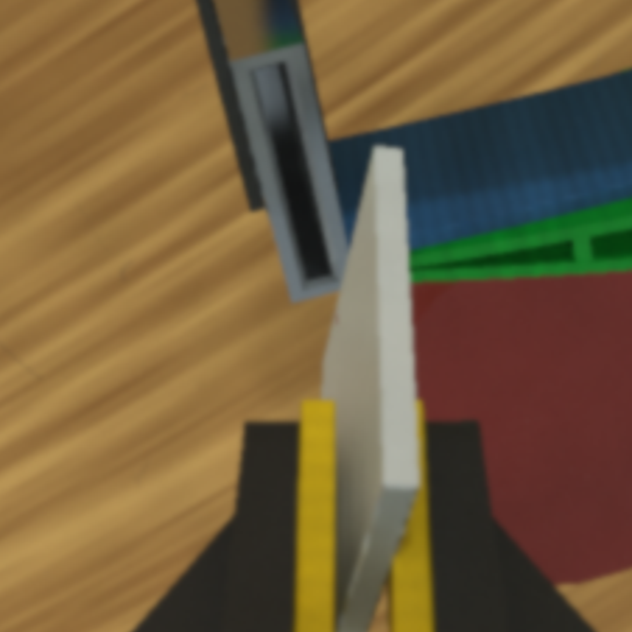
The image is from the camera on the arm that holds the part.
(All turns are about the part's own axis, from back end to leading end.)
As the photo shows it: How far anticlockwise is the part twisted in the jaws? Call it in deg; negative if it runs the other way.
-9

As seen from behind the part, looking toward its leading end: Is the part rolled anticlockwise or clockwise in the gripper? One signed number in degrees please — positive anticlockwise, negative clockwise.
-9

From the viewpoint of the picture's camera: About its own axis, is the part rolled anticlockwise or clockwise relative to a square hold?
clockwise

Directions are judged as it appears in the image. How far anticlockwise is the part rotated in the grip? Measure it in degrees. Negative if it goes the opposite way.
-9
